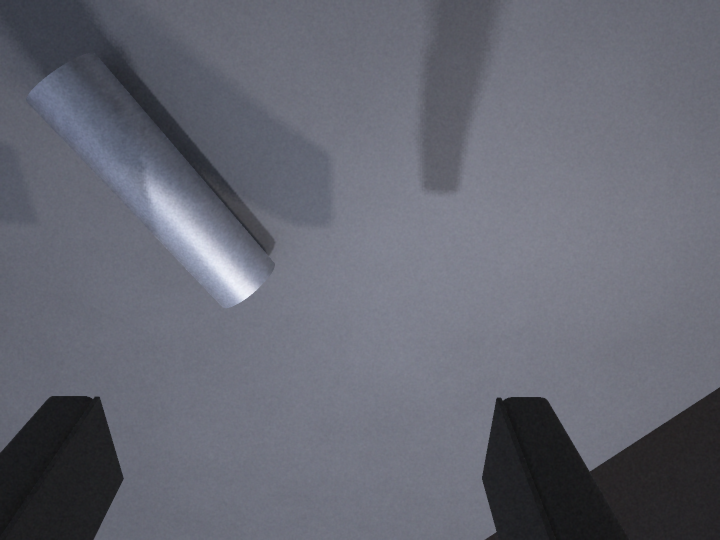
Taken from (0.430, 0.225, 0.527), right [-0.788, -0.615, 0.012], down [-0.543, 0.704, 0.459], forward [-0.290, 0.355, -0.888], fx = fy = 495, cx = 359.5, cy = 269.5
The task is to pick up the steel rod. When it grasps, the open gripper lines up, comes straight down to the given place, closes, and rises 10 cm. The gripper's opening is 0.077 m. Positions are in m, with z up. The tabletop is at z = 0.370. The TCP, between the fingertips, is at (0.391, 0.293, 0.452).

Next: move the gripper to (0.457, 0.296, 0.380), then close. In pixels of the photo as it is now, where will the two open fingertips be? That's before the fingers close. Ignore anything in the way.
(6, 159) and (266, 162)

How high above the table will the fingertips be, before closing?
0.010 m

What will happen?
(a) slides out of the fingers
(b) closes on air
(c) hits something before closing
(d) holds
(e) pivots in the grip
d

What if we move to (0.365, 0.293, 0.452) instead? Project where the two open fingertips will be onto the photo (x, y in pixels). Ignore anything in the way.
(223, 491) and (571, 491)

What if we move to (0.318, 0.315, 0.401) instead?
(340, 456) and (557, 456)
